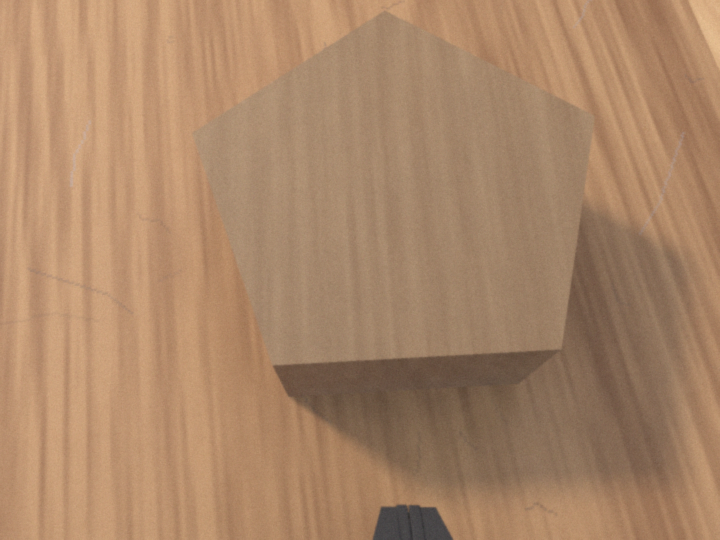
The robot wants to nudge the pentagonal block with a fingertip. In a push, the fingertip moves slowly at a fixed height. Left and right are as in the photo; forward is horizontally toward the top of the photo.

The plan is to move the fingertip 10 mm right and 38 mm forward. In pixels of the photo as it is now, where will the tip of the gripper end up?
(450, 325)

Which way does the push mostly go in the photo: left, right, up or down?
up

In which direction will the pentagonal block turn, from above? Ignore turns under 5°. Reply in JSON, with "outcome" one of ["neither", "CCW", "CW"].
{"outcome": "CCW"}
